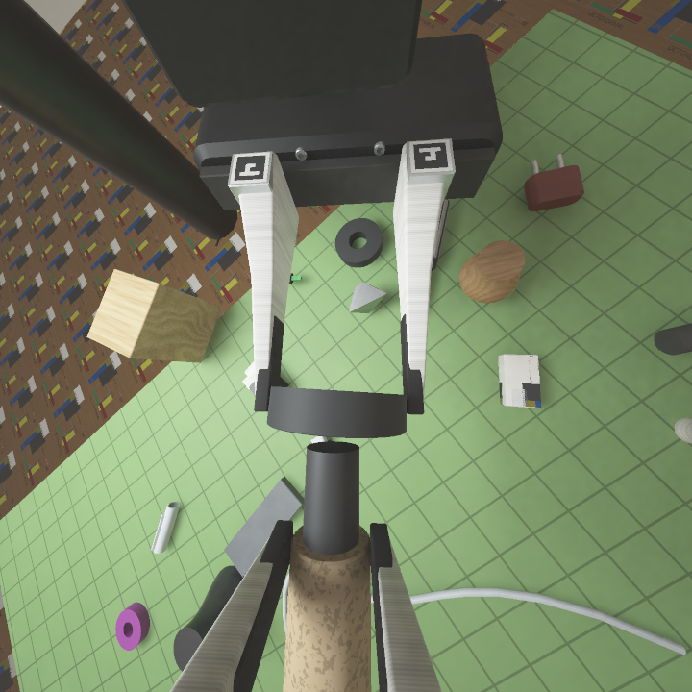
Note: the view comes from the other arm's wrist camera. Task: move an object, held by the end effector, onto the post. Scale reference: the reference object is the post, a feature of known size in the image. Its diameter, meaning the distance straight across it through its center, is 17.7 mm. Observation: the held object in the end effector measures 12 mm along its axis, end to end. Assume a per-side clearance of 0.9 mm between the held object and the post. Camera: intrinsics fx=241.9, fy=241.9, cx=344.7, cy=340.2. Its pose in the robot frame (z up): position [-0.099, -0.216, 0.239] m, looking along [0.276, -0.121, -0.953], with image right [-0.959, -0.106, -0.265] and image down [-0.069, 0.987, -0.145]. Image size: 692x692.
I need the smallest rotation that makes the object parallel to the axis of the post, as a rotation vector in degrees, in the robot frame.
[-1, 0, 2]
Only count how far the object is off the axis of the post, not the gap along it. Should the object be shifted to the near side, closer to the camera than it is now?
Yes
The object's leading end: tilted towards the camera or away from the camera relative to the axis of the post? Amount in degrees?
0°
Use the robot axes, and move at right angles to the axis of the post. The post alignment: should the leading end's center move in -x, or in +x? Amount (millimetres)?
-x, 1 mm
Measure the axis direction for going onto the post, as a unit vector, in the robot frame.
[-0.11, 0.99, 0.06]
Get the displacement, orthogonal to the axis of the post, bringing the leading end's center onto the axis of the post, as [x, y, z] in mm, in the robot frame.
[-0.8, -0.5, 6.5]
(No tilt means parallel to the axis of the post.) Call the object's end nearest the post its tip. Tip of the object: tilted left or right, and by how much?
Left by 3°
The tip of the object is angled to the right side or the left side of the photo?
It is angled to the left side.
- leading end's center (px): (336, 425)
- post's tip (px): (333, 446)
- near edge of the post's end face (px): (332, 453)
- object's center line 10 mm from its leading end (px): (338, 397)
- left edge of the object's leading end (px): (269, 421)
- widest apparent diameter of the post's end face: 52 px
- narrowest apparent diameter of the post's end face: 12 px
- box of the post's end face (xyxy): [306, 441, 359, 453]
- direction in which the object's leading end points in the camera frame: [-0.06, 0.98, -0.21]
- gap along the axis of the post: 6 mm
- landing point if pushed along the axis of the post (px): (336, 442)
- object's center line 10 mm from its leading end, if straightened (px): (337, 397)
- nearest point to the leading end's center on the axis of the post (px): (333, 427)
